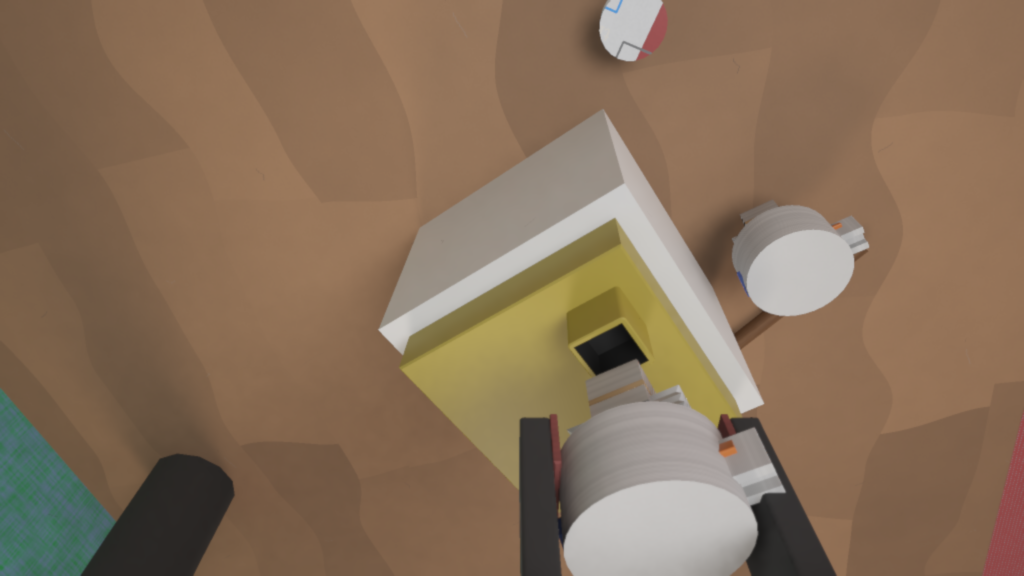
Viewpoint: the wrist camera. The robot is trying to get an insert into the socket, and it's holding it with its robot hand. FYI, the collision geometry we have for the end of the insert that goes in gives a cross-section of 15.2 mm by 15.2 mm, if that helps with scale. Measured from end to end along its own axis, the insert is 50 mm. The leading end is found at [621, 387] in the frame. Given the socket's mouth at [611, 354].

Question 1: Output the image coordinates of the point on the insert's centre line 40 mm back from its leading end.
[650, 507]
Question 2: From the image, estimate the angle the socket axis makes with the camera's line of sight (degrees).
38°
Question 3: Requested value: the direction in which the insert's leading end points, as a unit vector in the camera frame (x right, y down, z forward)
[0.00, -0.52, 0.86]
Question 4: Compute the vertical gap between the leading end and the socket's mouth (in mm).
9.2 mm
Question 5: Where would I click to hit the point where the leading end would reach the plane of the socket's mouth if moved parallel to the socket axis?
[618, 366]
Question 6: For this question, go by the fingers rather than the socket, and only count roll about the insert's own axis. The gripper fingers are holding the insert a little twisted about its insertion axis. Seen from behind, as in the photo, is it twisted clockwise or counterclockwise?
Counterclockwise
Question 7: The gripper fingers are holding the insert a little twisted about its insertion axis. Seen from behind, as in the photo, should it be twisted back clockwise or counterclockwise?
Clockwise
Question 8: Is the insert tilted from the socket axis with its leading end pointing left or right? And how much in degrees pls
left, 3°
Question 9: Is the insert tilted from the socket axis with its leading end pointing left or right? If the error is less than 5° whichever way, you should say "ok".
ok
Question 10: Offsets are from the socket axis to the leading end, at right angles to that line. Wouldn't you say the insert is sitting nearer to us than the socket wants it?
No
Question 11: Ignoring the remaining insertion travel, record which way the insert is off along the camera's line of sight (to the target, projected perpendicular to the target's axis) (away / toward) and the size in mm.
Away, 4.9 mm
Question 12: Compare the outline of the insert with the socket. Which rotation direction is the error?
Clockwise
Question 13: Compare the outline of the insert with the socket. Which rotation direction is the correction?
Counterclockwise
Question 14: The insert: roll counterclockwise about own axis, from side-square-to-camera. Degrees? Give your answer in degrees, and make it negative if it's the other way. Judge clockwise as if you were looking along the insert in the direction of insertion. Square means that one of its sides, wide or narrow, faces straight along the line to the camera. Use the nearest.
14
